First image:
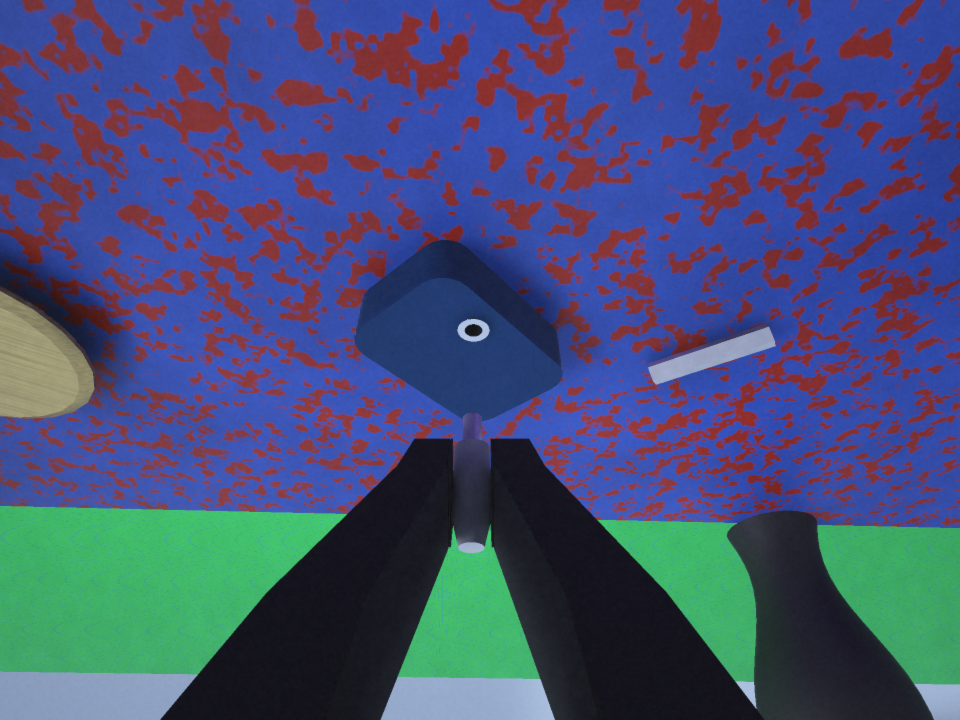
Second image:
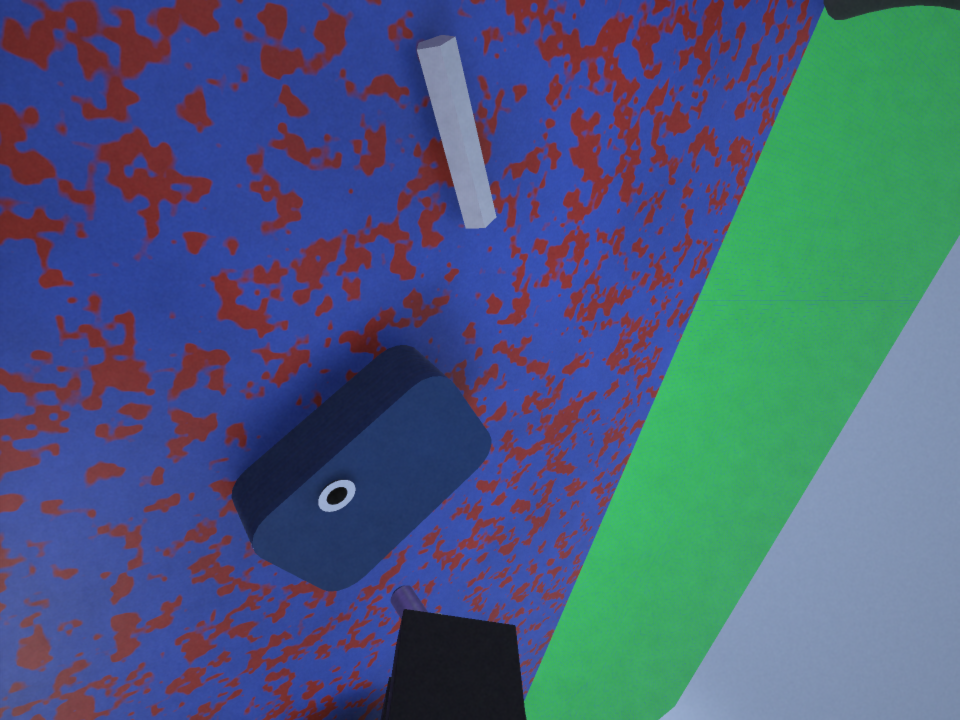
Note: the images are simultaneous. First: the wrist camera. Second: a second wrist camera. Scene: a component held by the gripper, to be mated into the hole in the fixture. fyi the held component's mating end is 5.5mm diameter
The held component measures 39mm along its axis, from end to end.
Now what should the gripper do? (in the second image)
It's lined up and straight, so push it straight in.
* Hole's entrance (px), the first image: (473, 330)
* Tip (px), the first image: (472, 415)
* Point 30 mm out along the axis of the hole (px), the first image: (472, 402)
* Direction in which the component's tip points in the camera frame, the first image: [0.00, -0.74, 0.67]
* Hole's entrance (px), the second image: (337, 495)
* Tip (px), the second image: (399, 592)
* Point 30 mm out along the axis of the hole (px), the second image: (389, 576)
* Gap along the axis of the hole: 35 mm
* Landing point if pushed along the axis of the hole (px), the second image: (337, 495)
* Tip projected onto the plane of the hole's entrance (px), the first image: (473, 330)
